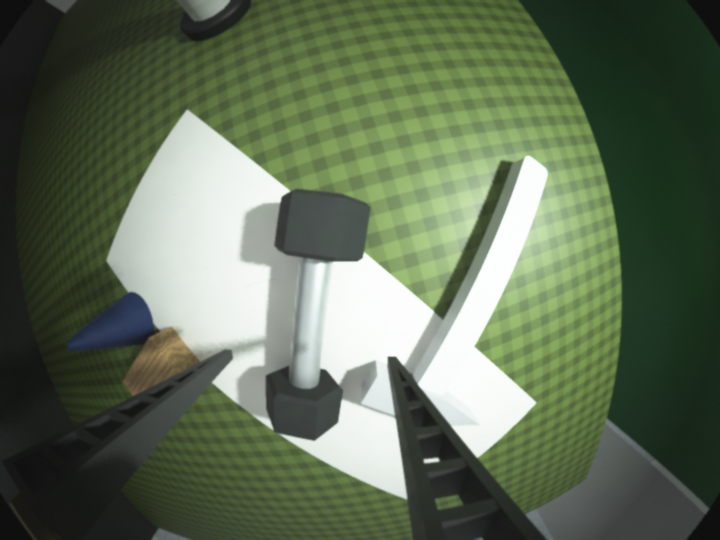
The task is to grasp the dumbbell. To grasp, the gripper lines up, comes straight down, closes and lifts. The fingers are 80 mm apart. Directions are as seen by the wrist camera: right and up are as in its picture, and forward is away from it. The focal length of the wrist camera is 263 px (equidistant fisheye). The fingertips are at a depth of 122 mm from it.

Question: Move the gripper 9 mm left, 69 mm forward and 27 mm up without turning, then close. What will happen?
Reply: It swings in the fingers, since they grip too far from its center of mass.
